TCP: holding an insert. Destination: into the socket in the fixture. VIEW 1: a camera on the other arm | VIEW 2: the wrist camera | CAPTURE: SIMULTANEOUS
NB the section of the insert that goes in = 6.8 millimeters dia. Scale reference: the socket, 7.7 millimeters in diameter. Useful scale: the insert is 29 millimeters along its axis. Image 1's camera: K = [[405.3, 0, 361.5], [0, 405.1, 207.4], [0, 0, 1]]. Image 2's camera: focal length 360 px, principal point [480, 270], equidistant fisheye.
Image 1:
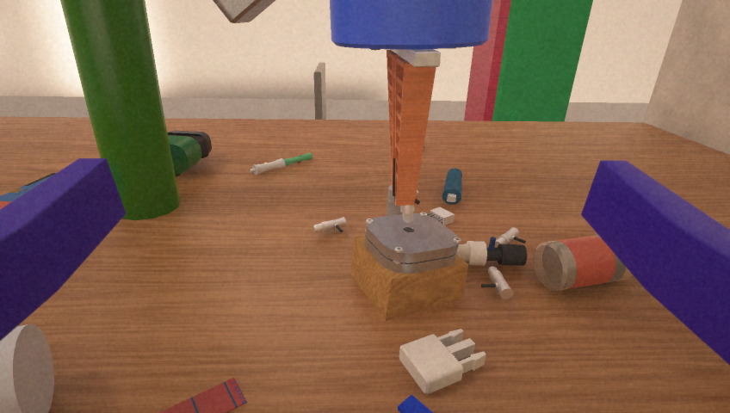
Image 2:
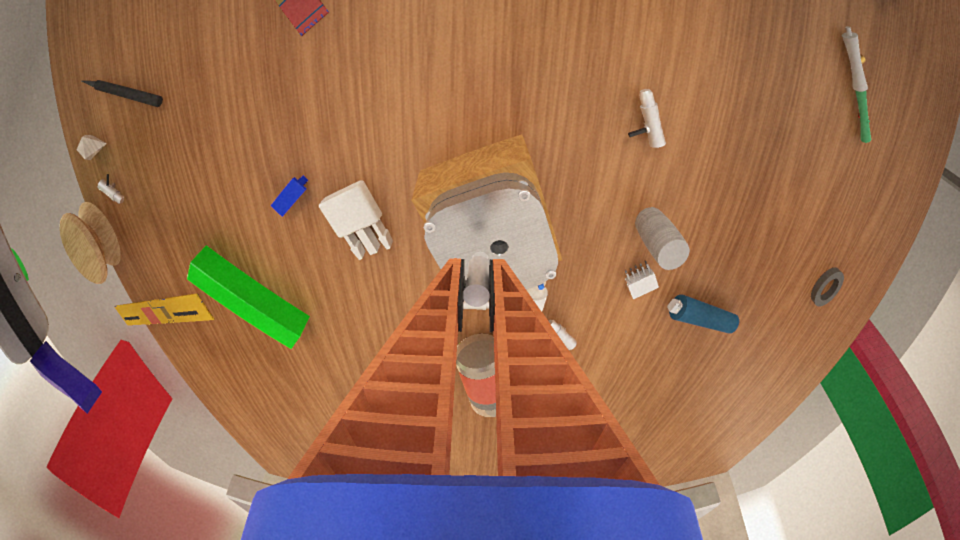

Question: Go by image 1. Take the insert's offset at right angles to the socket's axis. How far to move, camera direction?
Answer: 8.8 mm away from the camera.
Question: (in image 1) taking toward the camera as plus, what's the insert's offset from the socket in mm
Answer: +8.8 mm
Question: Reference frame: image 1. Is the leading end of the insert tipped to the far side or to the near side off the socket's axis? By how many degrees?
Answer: 7° to the far side
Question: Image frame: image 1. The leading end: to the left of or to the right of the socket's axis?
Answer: left
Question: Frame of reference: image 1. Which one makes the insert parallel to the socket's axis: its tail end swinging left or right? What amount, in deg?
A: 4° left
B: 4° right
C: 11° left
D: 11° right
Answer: D
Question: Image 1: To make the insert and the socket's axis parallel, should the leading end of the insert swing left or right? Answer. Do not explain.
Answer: left
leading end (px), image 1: [408, 220]
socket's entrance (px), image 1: [409, 229]
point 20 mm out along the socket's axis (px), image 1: [413, 202]
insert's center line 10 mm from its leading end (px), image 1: [407, 207]
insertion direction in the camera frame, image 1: [-0.09, 0.91, 0.40]
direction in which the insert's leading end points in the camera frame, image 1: [0.13, 0.87, 0.48]
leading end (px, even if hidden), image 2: [480, 257]
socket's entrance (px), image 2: [499, 247]
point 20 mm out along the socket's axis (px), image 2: [502, 279]
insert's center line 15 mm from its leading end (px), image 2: [478, 275]
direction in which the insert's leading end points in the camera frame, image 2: [0.05, -0.47, 0.88]
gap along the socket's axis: 10.5 mm
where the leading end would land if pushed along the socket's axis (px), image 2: [480, 241]
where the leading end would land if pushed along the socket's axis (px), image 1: [406, 235]
